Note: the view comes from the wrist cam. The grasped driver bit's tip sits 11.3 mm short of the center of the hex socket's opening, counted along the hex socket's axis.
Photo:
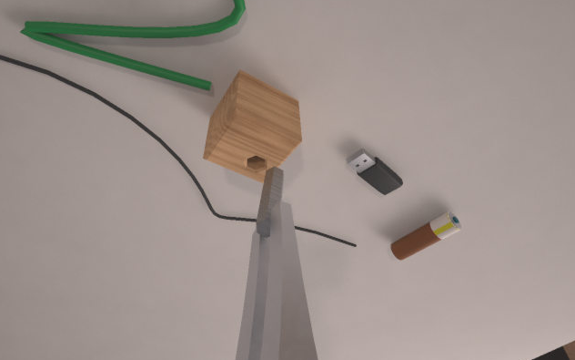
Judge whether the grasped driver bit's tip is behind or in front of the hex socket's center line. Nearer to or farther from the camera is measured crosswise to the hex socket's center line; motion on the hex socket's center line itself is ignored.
in front

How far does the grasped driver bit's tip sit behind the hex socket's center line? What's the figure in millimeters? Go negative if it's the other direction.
-5

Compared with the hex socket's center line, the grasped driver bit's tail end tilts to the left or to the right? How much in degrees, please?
5° left

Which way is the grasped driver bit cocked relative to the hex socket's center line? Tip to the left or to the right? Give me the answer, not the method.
right

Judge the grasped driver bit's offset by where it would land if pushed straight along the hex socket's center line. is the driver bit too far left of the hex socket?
no

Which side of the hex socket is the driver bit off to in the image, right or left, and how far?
Right, 9 mm

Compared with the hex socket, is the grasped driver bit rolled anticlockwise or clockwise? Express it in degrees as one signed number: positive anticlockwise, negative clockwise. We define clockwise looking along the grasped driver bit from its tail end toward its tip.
5

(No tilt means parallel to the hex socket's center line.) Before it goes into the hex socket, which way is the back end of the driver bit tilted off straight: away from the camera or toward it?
The back end is tilted 15° toward the camera.

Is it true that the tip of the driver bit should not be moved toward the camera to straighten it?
No

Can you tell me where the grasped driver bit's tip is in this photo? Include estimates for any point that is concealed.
x=275, y=174

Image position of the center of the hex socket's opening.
x=255, y=164

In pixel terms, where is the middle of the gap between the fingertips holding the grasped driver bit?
x=270, y=216

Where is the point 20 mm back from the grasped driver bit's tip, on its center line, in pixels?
x=271, y=199

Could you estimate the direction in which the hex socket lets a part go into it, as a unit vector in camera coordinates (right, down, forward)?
[0.01, -0.73, 0.68]

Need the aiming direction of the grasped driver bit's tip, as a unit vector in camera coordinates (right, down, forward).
[0.10, -0.53, 0.84]

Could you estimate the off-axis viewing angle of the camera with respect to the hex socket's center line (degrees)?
45

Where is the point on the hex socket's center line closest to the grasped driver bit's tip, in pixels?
x=255, y=181

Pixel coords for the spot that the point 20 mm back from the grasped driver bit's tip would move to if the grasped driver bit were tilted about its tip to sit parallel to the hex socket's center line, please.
x=275, y=209

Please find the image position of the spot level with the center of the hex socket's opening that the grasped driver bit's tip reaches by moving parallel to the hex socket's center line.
x=274, y=156

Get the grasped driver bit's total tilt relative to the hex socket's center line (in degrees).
16
